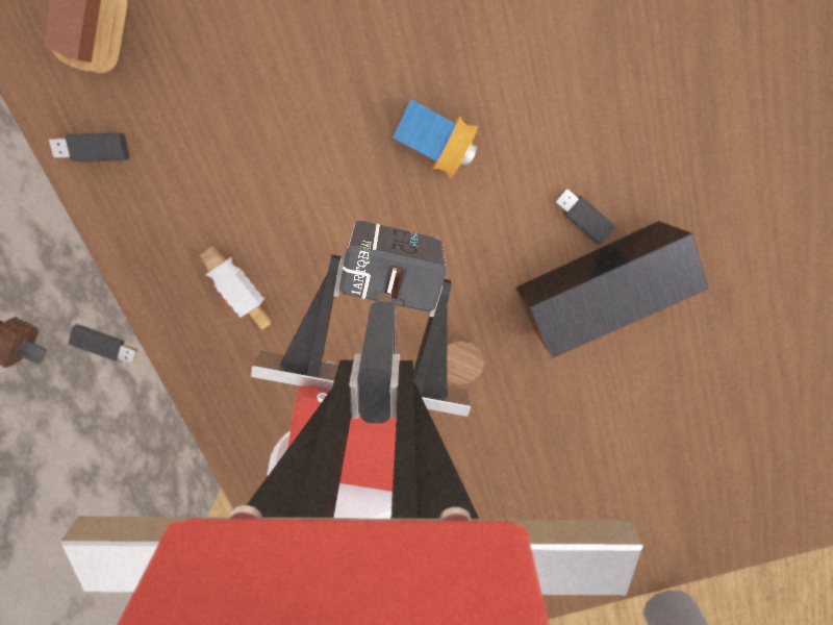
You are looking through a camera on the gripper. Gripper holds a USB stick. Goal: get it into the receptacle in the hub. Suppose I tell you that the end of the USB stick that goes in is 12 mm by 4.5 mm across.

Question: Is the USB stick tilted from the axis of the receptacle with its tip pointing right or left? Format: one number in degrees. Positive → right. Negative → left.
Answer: 0.7
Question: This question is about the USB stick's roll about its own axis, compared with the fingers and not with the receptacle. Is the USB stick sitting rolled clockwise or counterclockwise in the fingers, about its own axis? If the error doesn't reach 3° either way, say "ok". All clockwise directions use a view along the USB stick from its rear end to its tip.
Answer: ok
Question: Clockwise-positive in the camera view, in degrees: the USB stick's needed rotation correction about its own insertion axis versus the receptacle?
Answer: 13.3°
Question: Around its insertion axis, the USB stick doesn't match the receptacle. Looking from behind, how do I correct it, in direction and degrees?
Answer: Clockwise by 13.3°
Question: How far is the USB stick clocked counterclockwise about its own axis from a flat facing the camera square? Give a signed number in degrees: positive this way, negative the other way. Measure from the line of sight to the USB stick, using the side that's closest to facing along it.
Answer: 7.1
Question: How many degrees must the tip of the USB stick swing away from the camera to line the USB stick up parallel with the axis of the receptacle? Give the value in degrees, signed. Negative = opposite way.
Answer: -2.8
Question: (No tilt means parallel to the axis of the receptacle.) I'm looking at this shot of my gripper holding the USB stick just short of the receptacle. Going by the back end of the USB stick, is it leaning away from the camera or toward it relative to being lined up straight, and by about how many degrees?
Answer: Toward the camera, 2.8°
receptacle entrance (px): (394, 283)
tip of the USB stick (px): (385, 308)
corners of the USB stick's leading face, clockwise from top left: (378, 292), (391, 292), (392, 323), (379, 323)
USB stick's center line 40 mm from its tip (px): (377, 376)
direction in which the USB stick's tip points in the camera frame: [0.00, -0.47, 0.88]
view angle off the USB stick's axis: 27.9°
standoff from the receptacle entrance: 18 mm
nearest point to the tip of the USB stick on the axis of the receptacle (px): (392, 307)
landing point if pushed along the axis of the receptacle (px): (387, 284)
